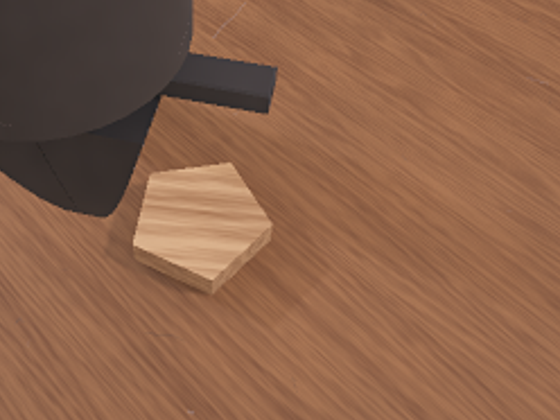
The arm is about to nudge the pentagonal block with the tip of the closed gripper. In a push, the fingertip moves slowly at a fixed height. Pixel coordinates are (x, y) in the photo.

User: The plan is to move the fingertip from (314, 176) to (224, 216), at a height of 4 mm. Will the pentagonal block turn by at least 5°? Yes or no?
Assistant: No
